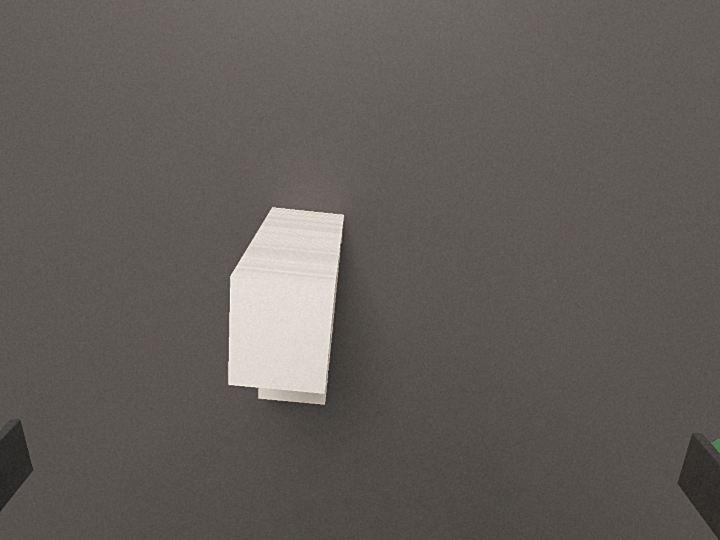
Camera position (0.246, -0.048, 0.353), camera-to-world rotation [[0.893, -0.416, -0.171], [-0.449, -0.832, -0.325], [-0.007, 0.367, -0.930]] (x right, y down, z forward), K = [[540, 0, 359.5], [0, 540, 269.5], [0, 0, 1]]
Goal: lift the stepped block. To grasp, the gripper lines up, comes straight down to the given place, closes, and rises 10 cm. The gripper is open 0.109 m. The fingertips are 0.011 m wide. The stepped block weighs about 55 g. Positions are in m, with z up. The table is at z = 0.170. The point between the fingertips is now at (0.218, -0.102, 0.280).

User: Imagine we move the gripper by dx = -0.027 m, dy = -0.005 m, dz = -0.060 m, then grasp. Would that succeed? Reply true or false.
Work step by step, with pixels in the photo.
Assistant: Open fingertips: (87, 348) and (474, 356)
Their height above the table: 0.050 m
Way in: clear.
The fingers overlap it by 0.014 m from their tips.
Width at the pads: 0.025 m
Once gripped, the pads press on it head-on.
Weight: about 55 g
Center of mass: (295, 301), 0.006 m horizontally from the middle of where it's gripped
The pads can hold that.
Answer: true

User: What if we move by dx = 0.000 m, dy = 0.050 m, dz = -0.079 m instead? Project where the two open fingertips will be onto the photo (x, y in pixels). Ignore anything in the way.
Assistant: (76, 116) and (476, 124)
